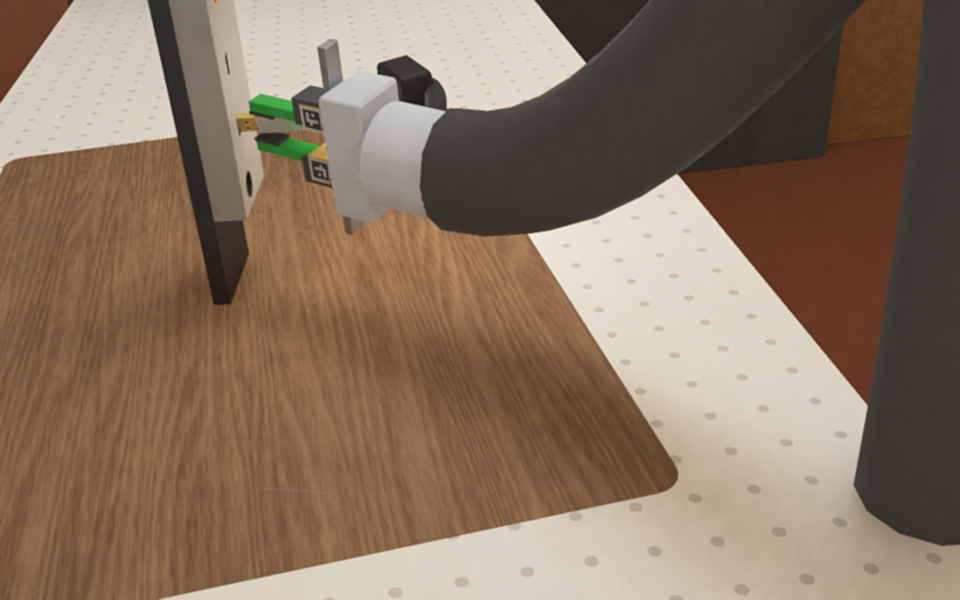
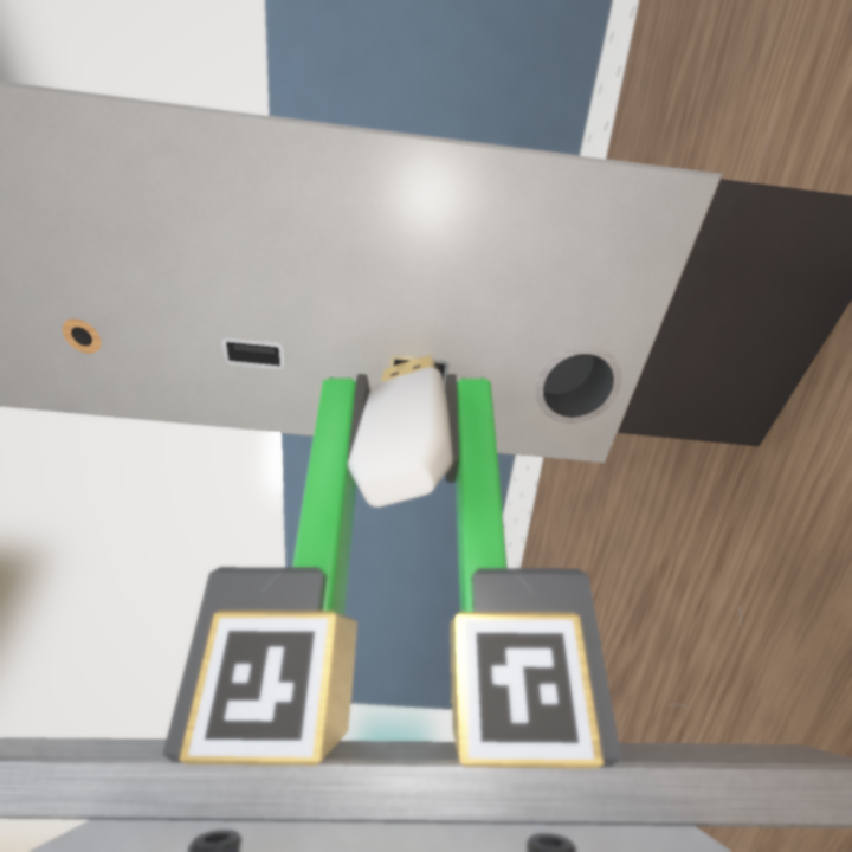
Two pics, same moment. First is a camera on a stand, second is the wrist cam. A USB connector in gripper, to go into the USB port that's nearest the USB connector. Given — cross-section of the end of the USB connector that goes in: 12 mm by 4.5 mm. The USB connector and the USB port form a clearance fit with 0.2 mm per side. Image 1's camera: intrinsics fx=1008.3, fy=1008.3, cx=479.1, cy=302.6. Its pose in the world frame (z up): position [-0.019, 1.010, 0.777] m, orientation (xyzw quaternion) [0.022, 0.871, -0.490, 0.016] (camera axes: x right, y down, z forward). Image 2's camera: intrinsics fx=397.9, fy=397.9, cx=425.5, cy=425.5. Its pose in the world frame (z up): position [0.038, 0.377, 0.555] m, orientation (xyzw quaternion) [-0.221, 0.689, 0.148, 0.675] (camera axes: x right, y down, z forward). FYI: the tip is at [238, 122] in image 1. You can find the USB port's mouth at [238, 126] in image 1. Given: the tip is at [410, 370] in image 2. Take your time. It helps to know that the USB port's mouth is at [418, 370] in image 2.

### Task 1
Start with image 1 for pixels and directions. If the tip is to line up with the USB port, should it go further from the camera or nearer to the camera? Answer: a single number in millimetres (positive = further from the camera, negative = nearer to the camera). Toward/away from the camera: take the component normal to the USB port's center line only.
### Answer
0.7

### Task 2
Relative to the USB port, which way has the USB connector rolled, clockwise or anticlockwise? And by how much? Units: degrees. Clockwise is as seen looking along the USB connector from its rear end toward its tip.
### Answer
24.9° anticlockwise

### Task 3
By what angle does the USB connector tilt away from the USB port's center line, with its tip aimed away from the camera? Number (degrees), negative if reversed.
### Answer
-1.0

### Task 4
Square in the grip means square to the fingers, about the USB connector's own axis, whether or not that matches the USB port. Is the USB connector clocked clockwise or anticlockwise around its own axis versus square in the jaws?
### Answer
Anticlockwise
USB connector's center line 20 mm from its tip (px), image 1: [270, 120]
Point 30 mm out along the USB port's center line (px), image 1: [286, 123]
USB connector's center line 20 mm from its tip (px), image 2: [406, 407]
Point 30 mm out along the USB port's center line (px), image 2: [415, 435]
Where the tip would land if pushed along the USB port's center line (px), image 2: [410, 369]
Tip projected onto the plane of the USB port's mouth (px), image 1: [237, 122]
